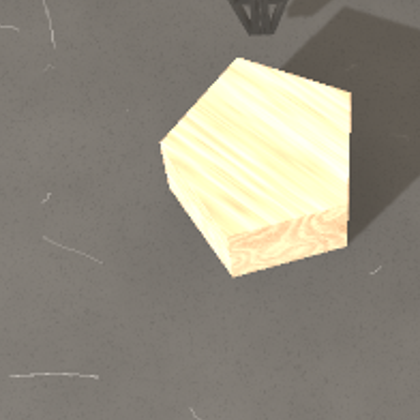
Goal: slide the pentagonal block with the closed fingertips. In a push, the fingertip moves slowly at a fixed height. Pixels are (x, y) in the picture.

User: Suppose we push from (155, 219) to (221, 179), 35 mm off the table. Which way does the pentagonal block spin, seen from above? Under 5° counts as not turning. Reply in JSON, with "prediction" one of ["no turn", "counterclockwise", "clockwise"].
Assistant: {"prediction": "no turn"}
